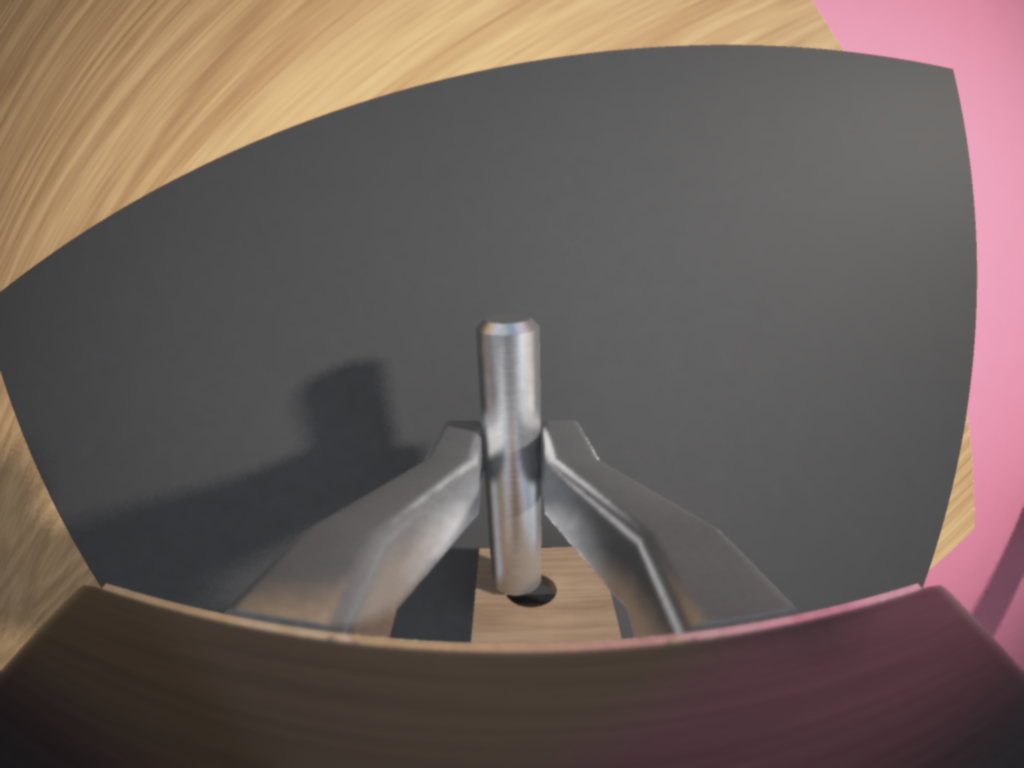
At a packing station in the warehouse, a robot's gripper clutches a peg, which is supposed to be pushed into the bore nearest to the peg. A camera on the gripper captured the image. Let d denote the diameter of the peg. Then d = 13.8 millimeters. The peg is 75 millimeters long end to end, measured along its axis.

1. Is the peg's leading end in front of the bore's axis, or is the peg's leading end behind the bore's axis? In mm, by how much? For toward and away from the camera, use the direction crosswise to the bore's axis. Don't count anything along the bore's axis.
2 mm behind

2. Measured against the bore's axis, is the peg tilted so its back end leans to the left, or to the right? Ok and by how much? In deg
1° left

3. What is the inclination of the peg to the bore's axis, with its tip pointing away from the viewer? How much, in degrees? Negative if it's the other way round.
2

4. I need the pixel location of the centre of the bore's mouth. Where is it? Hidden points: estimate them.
(530, 589)

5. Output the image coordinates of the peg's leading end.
(516, 583)

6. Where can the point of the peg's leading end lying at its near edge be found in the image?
(516, 595)

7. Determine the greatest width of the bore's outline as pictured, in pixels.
52

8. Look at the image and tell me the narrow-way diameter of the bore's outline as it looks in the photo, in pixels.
34

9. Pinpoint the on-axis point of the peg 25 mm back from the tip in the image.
(514, 512)

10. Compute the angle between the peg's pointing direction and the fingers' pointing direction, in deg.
87

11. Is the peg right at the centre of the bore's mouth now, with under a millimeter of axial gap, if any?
yes

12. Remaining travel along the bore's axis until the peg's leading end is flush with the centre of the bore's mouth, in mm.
0 mm

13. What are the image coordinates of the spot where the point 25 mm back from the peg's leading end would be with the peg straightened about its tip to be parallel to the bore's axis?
(516, 511)

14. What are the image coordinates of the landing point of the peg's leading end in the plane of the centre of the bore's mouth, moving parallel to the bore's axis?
(516, 584)

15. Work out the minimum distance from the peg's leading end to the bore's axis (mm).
5
